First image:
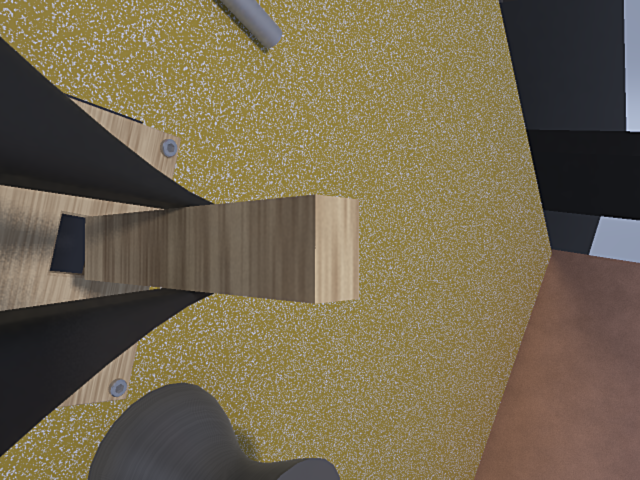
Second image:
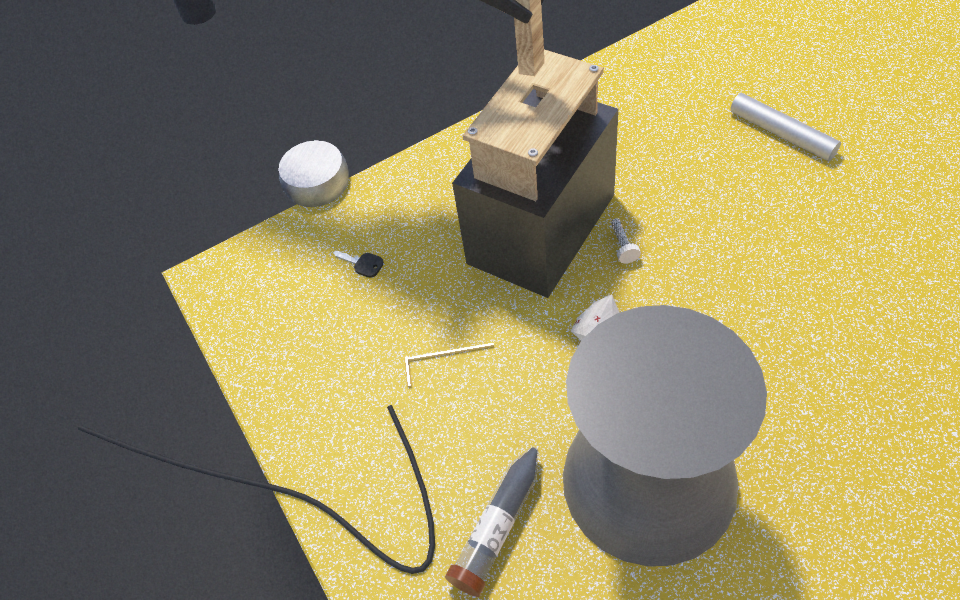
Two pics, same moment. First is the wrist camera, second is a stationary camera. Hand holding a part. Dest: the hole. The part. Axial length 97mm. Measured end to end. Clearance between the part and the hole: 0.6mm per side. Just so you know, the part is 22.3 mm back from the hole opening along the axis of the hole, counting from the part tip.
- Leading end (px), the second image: (531, 68)
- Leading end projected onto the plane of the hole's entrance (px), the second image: (533, 92)
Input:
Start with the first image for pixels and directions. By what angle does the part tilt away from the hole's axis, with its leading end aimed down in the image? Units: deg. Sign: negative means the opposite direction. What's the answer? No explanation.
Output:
7
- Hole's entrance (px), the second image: (534, 95)
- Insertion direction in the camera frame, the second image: [0.09, 0.57, 0.82]
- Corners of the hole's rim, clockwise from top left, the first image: (63, 213), (100, 220), (88, 276), (50, 273)
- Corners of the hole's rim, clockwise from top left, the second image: (532, 83), (548, 89), (535, 106), (519, 101)
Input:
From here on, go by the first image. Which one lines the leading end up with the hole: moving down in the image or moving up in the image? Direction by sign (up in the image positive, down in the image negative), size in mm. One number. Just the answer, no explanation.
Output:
-2.1
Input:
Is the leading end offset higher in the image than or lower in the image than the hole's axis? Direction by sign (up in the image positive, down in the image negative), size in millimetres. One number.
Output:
2.1
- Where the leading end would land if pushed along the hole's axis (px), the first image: (71, 237)
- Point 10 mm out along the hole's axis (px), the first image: (90, 250)
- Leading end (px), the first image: (104, 248)
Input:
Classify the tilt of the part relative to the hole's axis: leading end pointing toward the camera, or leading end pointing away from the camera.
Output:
Away
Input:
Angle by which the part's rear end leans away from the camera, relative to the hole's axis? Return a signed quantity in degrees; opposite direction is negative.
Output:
-7
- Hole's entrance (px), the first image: (76, 245)
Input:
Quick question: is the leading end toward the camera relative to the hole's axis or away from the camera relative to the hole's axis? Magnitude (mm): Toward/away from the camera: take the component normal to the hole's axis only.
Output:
Toward, 2.7 mm
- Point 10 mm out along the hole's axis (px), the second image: (533, 84)
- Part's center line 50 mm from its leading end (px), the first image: (193, 248)
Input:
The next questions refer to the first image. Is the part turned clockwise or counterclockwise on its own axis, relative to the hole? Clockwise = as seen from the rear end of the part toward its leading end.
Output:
Counterclockwise
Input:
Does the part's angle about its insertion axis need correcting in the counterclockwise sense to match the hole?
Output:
No.
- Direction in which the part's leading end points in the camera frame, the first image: [-0.73, 0.01, 0.68]
